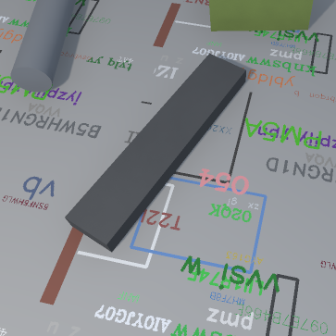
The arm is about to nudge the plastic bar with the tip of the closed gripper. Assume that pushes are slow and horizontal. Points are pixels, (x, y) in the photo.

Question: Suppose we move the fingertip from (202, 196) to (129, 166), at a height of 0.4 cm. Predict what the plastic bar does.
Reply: It slides, and turns clockwise by about 30° (seen from above).
